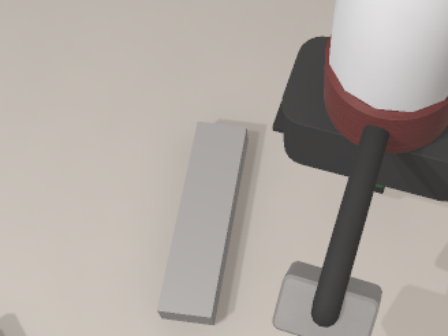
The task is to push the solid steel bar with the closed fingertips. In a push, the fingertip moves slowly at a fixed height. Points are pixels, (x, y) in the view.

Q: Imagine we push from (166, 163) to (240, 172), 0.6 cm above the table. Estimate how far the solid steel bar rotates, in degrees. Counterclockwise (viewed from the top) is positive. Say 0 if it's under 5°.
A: -32
